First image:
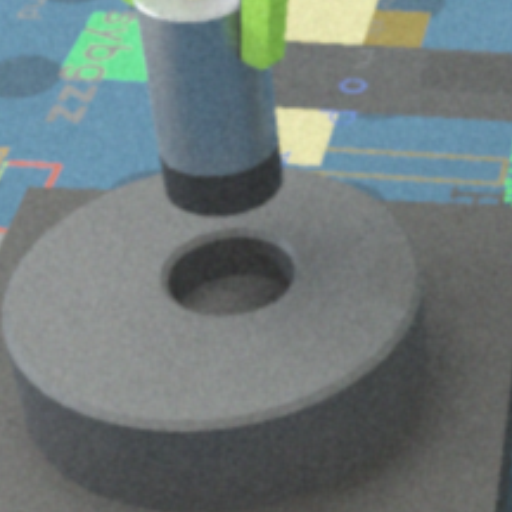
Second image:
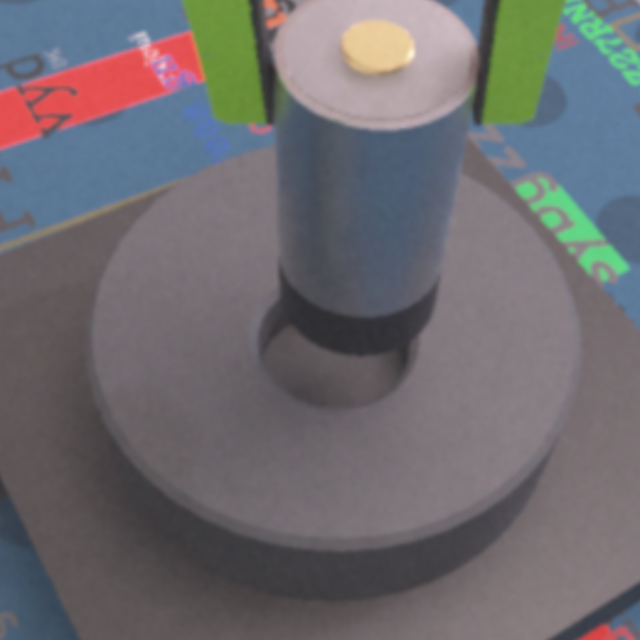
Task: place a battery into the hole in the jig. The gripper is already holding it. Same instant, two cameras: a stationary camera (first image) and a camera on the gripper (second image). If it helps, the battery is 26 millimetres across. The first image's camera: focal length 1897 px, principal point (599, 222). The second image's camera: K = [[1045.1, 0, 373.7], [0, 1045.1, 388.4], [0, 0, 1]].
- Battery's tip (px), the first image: (224, 182)
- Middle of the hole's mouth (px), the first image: (230, 270)
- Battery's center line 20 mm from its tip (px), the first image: (214, 107)
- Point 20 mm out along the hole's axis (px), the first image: (220, 199)
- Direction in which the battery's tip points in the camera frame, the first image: [-0.01, 0.79, 0.61]
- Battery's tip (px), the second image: (357, 292)
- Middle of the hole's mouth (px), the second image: (334, 337)
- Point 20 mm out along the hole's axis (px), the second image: (337, 270)
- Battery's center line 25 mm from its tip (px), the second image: (366, 188)
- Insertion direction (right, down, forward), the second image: [-0.06, 0.52, 0.85]
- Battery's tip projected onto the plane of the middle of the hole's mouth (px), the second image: (352, 359)
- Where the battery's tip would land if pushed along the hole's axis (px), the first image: (234, 254)
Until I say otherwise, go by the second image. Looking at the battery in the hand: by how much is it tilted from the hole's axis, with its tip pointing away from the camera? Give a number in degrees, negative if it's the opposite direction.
0
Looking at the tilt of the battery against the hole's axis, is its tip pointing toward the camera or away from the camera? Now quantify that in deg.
0 deg
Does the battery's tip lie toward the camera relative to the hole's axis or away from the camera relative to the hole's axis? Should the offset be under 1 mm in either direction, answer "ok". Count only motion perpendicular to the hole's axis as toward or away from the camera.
Toward
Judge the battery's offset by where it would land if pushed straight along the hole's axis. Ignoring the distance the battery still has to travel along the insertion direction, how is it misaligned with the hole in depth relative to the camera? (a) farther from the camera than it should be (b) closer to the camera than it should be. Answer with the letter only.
b
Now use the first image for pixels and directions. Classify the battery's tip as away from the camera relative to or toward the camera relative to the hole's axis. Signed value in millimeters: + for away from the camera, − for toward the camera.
+5.7
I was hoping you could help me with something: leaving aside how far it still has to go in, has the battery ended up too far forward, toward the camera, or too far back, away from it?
back
